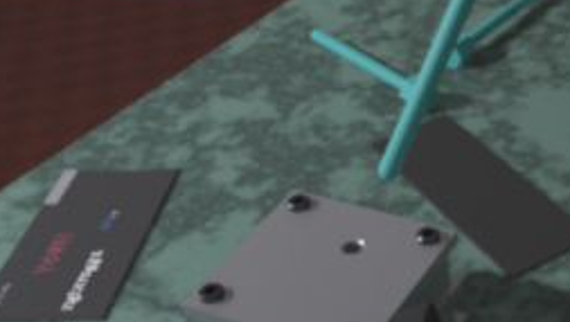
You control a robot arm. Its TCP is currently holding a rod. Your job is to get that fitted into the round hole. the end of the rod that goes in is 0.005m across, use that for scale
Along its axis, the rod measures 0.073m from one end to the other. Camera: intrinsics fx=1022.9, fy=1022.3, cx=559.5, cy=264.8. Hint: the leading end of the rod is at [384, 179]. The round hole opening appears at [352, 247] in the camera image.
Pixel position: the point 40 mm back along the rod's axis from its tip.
[450, 30]

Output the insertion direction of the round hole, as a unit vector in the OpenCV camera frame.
[0.03, 0.75, 0.66]

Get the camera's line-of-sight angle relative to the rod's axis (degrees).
75 degrees

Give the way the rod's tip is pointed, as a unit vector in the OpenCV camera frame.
[-0.43, 0.86, 0.26]

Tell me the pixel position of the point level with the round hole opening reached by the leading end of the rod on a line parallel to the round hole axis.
[396, 245]

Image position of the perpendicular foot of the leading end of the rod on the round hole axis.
[338, 182]

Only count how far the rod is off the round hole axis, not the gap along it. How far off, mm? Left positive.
-11 mm

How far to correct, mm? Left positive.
11 mm

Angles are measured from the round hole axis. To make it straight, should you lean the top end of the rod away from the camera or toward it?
toward

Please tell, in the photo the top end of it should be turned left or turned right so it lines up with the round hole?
left

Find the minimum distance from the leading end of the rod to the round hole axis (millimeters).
11 mm
